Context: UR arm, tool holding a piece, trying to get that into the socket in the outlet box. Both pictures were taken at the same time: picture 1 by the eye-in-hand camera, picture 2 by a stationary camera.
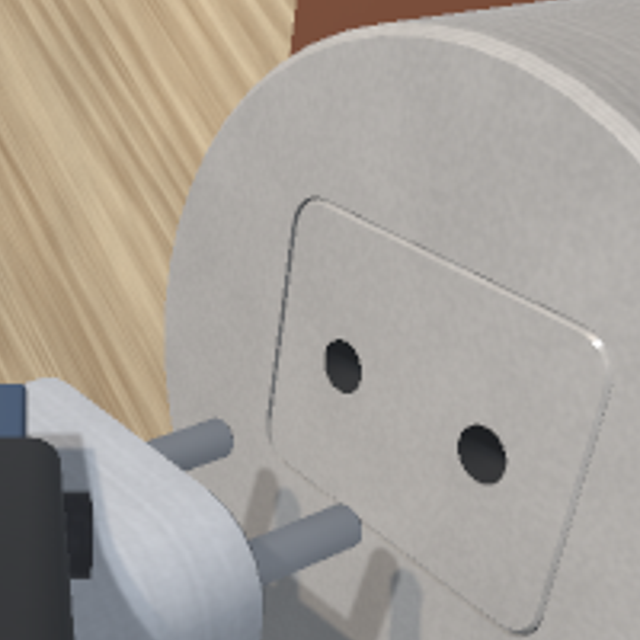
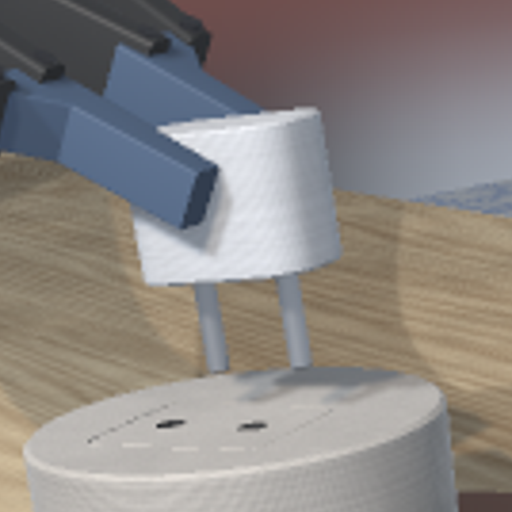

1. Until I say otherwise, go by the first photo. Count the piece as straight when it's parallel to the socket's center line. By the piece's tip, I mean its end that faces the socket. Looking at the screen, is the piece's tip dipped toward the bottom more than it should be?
No
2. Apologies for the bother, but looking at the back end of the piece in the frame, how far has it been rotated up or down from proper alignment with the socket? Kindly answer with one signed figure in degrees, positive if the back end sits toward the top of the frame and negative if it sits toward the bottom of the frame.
-2°
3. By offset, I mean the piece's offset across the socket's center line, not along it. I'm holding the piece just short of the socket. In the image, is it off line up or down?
down
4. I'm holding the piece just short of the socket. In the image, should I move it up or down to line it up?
up
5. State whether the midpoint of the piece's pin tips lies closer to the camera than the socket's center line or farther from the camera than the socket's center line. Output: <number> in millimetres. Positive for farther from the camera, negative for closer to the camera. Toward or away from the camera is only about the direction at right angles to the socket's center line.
11.0
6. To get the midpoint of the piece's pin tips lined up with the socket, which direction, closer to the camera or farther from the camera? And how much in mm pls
closer, 11.0 mm
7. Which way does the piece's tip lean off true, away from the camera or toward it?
Away
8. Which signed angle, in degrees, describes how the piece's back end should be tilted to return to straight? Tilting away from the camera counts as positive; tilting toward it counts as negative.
+2°
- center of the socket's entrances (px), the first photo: (407, 408)
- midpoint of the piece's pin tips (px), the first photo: (283, 477)
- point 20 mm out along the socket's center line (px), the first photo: (241, 460)
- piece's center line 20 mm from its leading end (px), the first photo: (123, 539)
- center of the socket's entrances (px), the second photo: (211, 425)
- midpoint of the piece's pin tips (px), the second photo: (260, 369)
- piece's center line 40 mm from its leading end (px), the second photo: (223, 157)
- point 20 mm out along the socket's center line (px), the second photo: (196, 321)
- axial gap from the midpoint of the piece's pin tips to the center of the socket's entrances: 8.6 mm
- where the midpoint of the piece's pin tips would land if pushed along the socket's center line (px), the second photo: (266, 413)
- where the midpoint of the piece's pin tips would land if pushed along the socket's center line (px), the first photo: (348, 456)
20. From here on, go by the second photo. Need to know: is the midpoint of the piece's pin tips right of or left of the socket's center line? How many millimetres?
right, 10.7 mm
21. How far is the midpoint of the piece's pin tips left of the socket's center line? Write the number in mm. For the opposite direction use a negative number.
-10.7
